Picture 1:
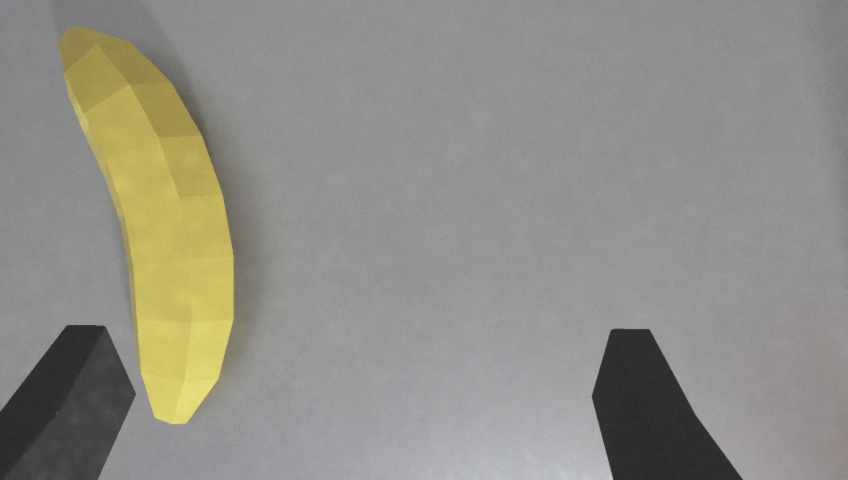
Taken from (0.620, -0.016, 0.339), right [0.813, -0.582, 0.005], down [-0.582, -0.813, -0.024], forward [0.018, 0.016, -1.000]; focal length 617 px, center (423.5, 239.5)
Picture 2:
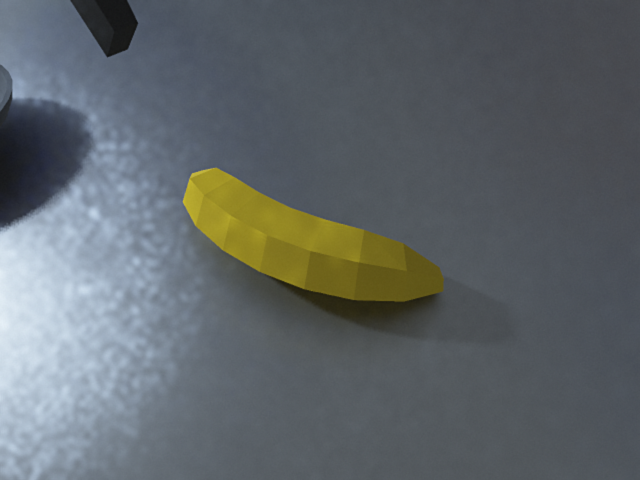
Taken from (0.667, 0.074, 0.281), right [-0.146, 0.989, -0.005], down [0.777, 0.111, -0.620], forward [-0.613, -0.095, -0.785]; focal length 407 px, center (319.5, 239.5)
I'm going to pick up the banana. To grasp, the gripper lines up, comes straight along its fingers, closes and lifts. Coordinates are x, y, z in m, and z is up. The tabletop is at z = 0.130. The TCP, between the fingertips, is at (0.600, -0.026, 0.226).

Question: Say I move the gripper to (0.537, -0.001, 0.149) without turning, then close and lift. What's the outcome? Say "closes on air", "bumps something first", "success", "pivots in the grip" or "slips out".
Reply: slips out

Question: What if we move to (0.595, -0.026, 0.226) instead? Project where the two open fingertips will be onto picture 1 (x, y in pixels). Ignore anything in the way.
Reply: (97, 379) and (576, 382)

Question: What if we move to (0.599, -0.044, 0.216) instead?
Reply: (193, 428) and (634, 431)

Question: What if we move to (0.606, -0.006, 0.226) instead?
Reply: (85, 248) and (562, 251)

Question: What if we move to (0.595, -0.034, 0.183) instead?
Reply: (208, 369) and (554, 371)

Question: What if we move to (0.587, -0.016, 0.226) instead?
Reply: (33, 357) and (512, 360)

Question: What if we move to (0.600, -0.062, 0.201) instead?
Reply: (270, 474) and (661, 476)

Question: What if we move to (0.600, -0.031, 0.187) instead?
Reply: (210, 349) and (564, 351)

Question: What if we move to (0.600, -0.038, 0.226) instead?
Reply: (159, 415) and (638, 418)
